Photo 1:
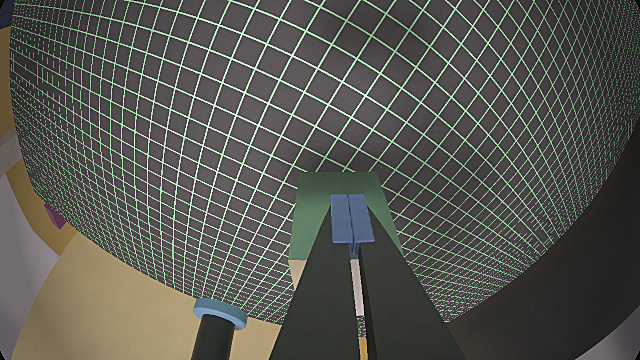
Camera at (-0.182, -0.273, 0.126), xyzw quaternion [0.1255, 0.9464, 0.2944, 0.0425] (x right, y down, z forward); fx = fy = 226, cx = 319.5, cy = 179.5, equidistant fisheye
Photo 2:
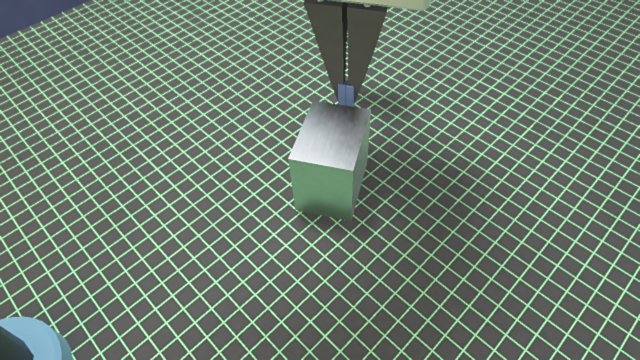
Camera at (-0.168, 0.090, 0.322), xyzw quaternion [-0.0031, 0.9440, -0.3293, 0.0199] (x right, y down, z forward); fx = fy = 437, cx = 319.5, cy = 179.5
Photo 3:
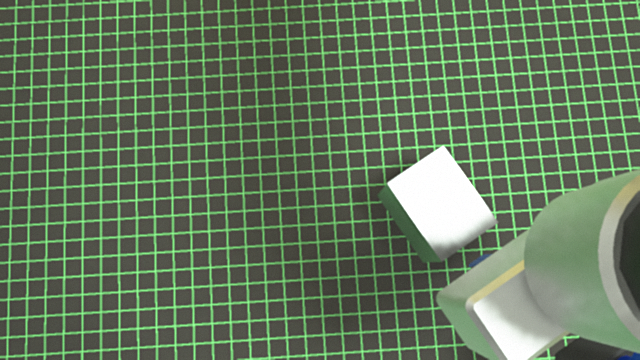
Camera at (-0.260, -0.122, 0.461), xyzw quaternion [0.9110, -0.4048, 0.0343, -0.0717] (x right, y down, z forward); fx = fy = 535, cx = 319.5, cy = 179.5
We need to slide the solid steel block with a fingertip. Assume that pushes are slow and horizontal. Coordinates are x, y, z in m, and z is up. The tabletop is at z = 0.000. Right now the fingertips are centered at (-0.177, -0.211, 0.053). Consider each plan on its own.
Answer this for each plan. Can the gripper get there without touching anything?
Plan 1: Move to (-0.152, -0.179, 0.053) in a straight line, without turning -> No
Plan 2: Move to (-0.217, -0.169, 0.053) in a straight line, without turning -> No
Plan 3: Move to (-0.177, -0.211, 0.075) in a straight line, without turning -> Yes
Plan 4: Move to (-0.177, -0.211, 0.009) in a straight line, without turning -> Yes
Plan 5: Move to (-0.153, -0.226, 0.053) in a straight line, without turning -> Yes
